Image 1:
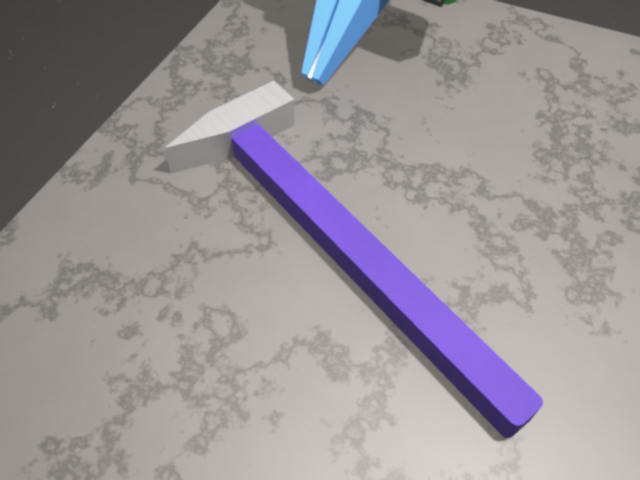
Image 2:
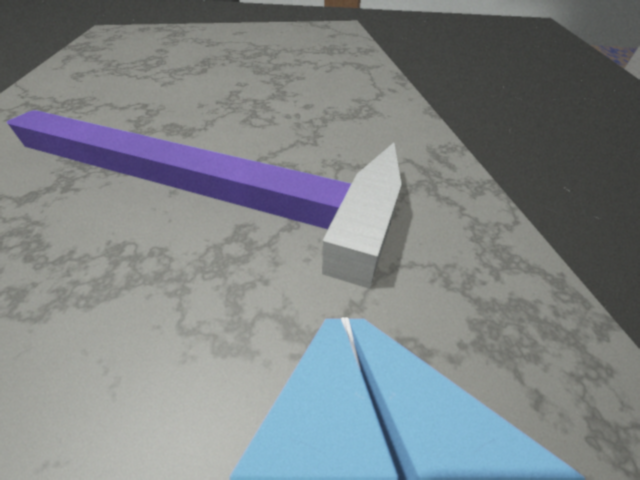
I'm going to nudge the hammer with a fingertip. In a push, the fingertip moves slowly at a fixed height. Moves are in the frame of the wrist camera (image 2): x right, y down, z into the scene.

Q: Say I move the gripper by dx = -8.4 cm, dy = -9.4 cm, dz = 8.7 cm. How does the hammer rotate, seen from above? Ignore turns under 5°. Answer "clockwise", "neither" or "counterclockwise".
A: clockwise
